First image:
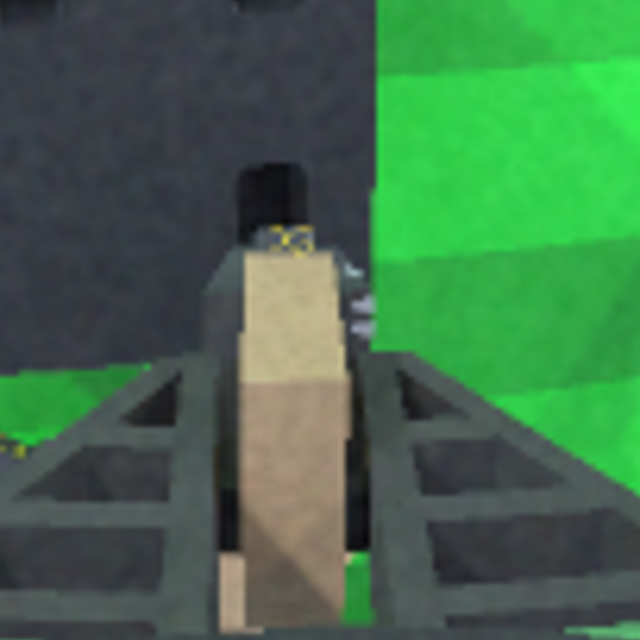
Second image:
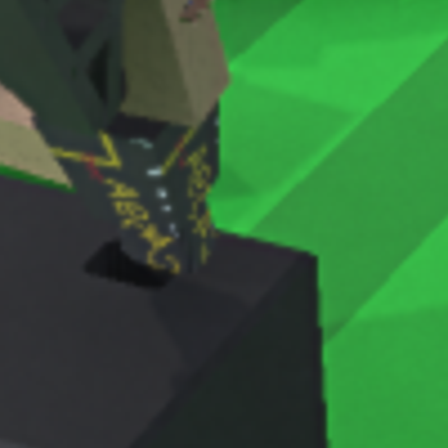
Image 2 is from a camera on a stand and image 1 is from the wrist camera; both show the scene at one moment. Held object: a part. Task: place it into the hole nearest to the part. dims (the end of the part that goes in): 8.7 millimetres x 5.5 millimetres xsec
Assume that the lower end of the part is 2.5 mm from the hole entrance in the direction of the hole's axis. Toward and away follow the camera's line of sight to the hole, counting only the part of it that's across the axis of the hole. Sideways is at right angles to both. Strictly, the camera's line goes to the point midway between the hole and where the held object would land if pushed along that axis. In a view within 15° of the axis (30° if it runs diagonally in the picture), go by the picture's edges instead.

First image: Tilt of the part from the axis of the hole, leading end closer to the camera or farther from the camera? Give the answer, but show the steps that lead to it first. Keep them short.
Leading end at (283, 265)
30 mm back along its center line: (289, 410)
If it were straight, that would be at (371, 421)
The difference has a component of 42.3 px closer to the camera
At about 10.48 px/mm, that's 42.3 / 10.48 = 4.0 mm
Its rear end leans asin(4.0 / 30) = 8° that way, so its leading end points farther from the camera
=> farther
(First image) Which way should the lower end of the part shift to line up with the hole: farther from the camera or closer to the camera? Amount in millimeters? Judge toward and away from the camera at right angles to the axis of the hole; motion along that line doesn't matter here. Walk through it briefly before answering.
The first image: leading end at (283, 265), hole at (272, 211)
The second image: leading end at (173, 251), hole at (134, 264)
Let g be the gap along the axis, d the offset away from the first image's camera, and s the offset to the right in the first image
s ≈ -1.6 mm
In the first image it looks 5.0 mm out along the axis: 0.45 g + 0.89 d + 0.01 s = 5.0
In the second image it looks 0.9 mm out along the axis: 0.83 g - 0.08 d + 0.55 s = 0.9
Solving: g = 2.6 mm, d = 4.3 mm
=> closer, 4.3 mm
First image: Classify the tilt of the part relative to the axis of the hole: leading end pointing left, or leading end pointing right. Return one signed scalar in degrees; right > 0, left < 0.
10
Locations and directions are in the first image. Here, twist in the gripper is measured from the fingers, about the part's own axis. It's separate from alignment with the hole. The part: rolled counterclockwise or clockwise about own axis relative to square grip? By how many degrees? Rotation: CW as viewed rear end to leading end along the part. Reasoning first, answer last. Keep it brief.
Across its leading end, its midline runs from (257, 265) to (309, 265)
Square in the fingers, that would run from (257, 265) to (309, 264)
So it's rolled about 1° clockwise
=> clockwise, 1 deg
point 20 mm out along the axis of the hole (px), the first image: (325, 303)
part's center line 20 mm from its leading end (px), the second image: (129, 104)
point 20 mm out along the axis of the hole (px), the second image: (119, 97)
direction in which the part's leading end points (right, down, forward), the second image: [0.18, 0.82, 0.54]
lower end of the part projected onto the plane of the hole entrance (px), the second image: (175, 272)
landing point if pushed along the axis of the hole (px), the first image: (277, 254)
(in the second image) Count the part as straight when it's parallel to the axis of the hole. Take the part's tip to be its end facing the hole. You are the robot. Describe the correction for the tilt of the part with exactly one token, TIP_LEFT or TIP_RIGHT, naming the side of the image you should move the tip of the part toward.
TIP_LEFT
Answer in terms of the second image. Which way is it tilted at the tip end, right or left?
right
